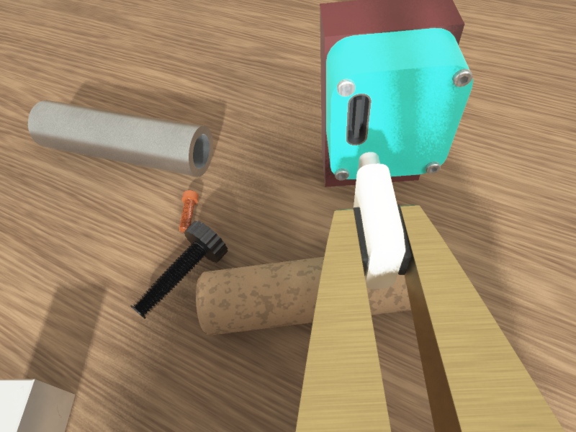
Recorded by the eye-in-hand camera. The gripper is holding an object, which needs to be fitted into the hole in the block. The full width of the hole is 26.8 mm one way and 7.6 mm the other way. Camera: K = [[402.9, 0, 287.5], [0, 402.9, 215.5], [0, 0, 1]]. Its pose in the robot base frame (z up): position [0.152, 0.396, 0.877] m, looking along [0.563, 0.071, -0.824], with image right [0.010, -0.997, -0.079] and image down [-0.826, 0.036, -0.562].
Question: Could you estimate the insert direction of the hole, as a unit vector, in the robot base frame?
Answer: [1.00, 0.04, 0.00]
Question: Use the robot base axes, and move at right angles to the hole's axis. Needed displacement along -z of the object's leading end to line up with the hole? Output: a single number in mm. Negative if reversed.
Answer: -4.0
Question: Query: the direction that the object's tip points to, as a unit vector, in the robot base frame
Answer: [1.00, 0.04, -0.02]
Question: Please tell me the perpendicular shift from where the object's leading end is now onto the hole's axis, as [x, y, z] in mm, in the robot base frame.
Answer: [0.0, 0.1, 4.0]
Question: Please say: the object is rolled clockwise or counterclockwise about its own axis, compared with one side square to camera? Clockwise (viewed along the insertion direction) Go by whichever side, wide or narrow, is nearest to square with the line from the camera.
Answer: Clockwise
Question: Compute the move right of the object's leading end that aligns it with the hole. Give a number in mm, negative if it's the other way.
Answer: 0.7
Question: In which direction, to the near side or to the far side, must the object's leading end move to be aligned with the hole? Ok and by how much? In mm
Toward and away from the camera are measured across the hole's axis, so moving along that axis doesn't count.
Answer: Near side, 4.0 mm
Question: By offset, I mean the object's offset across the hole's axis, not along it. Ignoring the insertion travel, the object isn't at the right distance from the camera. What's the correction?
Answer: Bring it closer to the camera.
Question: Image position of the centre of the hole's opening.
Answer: (357, 121)
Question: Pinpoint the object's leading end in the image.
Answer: (366, 175)
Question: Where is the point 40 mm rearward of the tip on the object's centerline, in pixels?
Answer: (383, 266)
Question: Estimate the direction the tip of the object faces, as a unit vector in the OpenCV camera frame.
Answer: [-0.03, -0.81, 0.58]
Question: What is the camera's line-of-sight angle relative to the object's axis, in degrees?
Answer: 50 deg
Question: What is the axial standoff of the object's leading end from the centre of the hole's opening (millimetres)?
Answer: 26.3 mm
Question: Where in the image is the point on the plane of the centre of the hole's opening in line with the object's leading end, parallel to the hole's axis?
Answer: (357, 128)
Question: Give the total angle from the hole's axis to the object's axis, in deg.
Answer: 1 deg
